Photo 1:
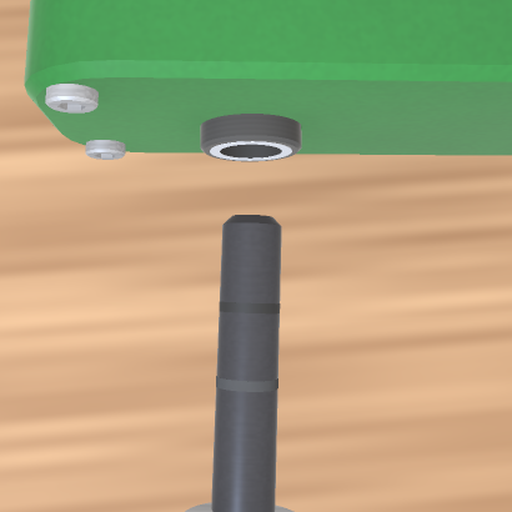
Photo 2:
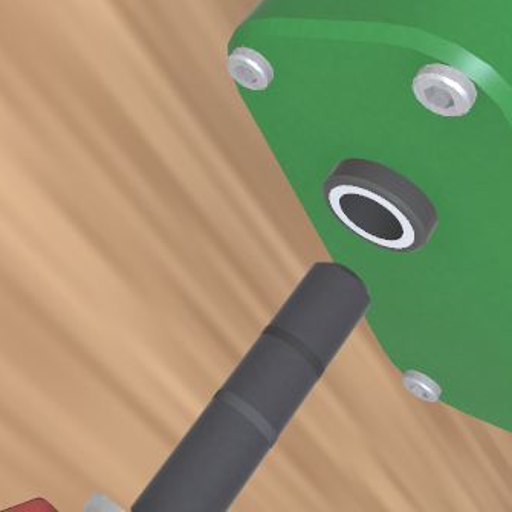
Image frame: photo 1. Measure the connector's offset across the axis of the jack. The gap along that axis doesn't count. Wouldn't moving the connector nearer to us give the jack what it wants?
No

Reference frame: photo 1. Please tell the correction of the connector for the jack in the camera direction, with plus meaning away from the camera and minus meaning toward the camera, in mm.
+1.4 mm

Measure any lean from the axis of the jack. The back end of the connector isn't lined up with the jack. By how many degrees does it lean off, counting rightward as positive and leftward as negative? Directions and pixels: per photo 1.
-2°

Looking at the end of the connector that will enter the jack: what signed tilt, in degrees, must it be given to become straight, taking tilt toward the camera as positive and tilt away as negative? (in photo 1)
-2°

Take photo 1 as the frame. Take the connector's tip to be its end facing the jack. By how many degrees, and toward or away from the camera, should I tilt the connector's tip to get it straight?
2 degrees, away from the camera.
